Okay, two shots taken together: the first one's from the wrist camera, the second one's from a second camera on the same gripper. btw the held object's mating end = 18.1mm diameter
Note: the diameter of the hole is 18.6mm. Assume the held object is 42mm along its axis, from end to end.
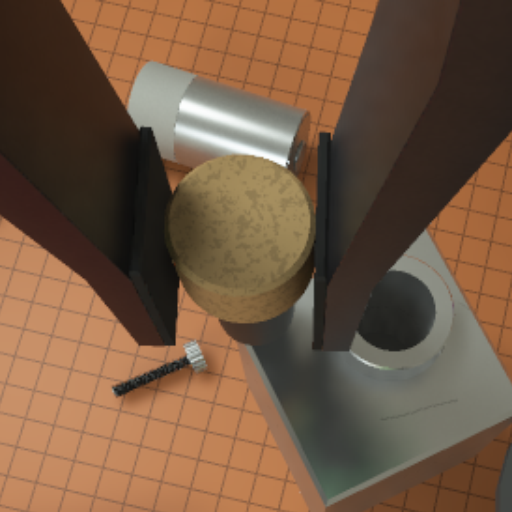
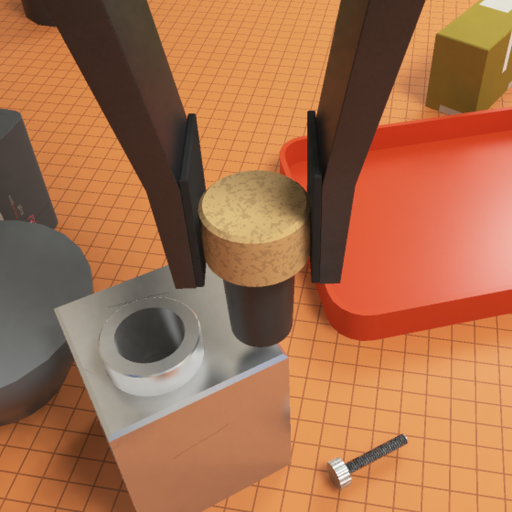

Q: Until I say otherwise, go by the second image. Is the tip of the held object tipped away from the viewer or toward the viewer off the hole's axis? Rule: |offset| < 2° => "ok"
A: ok

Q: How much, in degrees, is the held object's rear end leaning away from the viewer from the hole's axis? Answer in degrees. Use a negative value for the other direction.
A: +1

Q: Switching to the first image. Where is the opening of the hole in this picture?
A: (393, 310)

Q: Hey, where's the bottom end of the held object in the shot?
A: (255, 309)

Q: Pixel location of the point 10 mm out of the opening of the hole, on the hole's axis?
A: (398, 292)

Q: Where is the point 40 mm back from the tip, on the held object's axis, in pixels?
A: (240, 226)

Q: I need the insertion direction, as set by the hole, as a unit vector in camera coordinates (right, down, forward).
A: [-0.01, 0.19, 0.98]

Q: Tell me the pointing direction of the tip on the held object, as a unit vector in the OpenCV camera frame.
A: [-0.01, 0.18, 0.98]

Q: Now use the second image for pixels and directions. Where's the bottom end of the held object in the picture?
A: (261, 322)

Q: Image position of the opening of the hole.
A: (149, 334)

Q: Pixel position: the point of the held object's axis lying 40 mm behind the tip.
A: (254, 207)

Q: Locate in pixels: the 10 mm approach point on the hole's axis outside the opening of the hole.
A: (143, 310)

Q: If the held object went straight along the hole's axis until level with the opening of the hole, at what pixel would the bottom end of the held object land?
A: (262, 326)

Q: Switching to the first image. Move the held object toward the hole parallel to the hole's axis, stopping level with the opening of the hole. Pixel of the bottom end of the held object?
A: (256, 311)

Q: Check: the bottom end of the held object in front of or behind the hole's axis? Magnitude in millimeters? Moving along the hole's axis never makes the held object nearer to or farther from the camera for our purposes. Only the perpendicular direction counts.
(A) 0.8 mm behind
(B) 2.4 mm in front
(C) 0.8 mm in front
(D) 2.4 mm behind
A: B

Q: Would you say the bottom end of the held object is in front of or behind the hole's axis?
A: In front
